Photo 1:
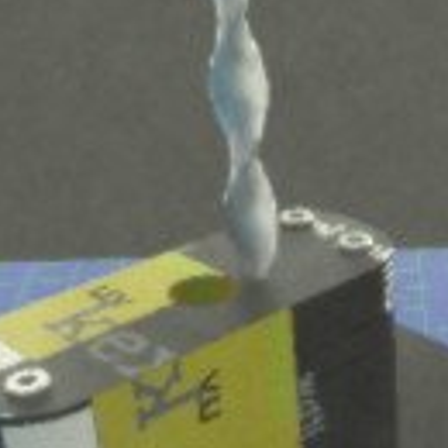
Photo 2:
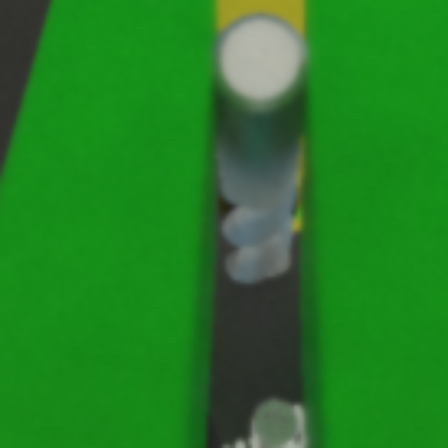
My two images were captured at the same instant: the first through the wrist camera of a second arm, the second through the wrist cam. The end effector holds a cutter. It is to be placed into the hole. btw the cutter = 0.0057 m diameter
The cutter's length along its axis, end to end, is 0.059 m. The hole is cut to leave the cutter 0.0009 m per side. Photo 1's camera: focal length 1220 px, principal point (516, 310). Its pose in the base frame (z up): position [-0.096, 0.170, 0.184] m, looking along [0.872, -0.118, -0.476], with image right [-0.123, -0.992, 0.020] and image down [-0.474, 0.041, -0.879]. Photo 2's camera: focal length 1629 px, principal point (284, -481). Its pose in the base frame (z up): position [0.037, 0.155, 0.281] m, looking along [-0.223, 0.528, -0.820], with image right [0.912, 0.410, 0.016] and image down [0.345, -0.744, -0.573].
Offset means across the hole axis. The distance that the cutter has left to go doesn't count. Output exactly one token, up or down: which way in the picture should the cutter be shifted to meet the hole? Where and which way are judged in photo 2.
up

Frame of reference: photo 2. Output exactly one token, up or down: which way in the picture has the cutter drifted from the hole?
down

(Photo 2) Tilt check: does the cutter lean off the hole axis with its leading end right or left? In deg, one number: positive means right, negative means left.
0

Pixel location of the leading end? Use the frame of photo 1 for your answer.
(254, 268)

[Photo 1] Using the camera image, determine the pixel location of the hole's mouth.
(203, 290)

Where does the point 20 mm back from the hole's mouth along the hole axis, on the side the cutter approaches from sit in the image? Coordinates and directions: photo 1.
(183, 111)

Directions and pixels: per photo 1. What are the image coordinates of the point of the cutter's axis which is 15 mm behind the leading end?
(242, 137)

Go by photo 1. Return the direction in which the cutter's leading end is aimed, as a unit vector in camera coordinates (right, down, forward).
[-0.02, 0.88, 0.48]

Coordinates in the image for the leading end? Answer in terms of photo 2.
(257, 262)

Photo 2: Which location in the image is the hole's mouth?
(259, 197)

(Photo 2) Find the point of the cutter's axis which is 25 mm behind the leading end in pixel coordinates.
(258, 196)

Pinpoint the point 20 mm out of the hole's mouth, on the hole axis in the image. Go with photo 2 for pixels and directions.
(260, 140)

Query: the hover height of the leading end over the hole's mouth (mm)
1 mm

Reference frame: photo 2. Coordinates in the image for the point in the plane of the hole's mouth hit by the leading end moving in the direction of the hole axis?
(257, 265)

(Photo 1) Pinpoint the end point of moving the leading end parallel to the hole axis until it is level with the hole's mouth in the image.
(255, 278)
